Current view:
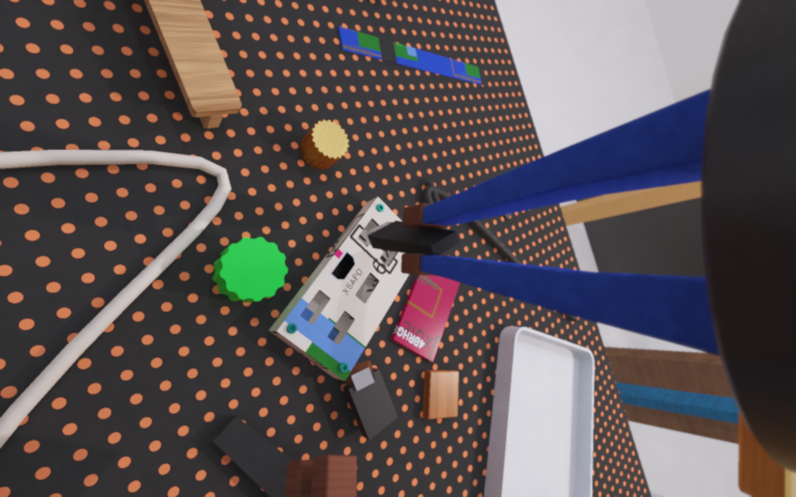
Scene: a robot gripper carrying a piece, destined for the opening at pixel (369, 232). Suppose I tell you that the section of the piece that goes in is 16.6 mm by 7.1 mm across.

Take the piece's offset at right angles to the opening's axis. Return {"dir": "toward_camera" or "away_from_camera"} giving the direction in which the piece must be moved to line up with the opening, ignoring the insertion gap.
{"dir": "away_from_camera"}
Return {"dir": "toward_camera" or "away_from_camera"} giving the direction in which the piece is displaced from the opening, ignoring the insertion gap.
{"dir": "toward_camera"}
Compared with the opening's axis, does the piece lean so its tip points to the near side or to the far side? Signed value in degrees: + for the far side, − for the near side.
12
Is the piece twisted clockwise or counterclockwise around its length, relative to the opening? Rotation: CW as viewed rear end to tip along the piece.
clockwise
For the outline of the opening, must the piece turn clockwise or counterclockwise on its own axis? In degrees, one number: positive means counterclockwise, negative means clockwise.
21
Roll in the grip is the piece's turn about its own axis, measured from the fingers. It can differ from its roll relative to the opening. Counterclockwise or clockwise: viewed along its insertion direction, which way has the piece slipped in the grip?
It has slipped counterclockwise in the grip.
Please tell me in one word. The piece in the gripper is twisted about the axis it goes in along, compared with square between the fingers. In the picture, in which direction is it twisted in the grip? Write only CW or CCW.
CCW
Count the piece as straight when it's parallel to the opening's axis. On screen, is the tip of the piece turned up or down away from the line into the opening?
up
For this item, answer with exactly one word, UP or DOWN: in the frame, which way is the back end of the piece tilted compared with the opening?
DOWN
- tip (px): [377, 232]
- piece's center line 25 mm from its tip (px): [397, 236]
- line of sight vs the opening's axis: 33°
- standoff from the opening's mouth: 20.1 mm
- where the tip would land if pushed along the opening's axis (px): [360, 239]
